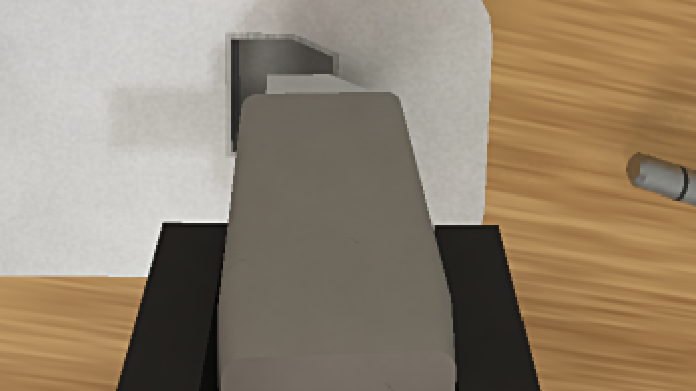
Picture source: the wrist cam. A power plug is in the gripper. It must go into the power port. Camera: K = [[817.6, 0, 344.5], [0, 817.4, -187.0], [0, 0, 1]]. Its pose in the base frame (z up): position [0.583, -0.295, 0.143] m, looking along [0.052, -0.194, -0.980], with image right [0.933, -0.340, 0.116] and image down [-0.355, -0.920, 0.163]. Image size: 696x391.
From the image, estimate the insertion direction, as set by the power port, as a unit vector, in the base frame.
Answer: [0.10, -0.04, -0.99]
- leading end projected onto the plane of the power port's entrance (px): [318, 120]
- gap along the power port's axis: 3 mm
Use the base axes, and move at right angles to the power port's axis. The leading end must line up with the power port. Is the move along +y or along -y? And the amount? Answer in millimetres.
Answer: +y, 5 mm
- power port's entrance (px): [281, 96]
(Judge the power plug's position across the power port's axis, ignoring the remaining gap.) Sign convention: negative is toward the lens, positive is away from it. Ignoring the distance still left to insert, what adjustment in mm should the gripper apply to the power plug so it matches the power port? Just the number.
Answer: -3
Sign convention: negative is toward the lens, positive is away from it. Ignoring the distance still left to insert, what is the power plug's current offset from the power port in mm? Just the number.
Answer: 3
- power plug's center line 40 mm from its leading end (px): [332, 375]
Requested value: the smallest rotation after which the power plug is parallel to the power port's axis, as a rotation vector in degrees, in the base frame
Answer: [-1, -3, 0]
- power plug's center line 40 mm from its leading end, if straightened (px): [307, 375]
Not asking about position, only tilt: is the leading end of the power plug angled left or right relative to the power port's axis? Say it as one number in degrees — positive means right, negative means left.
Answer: -3
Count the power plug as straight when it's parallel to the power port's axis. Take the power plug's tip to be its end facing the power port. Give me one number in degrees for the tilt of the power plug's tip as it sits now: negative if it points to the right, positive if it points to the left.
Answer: +3°
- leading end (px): [318, 130]
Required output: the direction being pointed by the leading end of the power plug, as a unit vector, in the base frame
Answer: [0.05, -0.02, -1.00]
